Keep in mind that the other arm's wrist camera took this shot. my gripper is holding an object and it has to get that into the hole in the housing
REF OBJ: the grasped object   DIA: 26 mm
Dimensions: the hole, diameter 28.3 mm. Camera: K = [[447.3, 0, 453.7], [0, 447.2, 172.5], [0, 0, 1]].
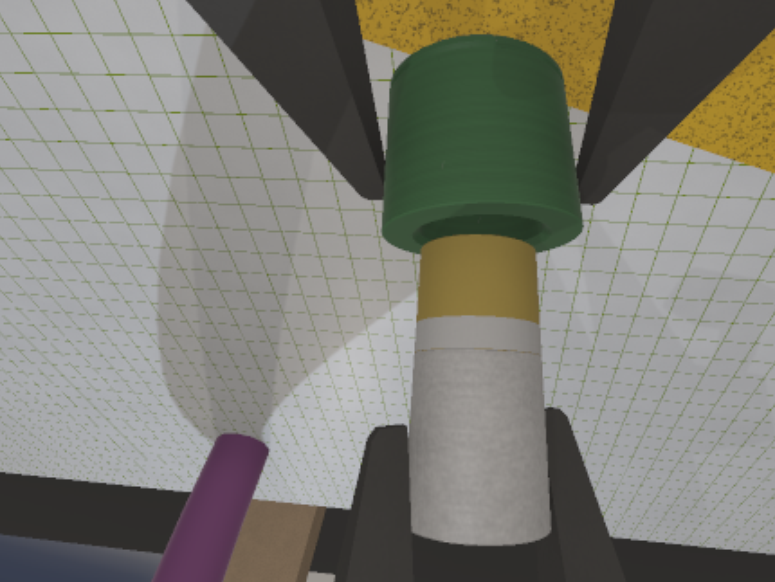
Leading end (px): (478, 251)
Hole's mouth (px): (481, 236)
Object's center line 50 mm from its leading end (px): (476, 526)
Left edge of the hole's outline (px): (419, 238)
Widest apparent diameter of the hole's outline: 126 px
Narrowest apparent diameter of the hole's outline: 35 px
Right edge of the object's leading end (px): (535, 252)
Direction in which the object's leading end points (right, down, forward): [0.03, -0.89, 0.45]
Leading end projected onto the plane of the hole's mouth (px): (477, 239)
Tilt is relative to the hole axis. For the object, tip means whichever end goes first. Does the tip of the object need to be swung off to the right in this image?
No.
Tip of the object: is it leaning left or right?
Right.
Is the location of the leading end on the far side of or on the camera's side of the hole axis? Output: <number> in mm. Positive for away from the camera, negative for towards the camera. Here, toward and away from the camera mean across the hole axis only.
2
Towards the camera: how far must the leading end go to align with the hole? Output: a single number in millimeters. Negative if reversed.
2
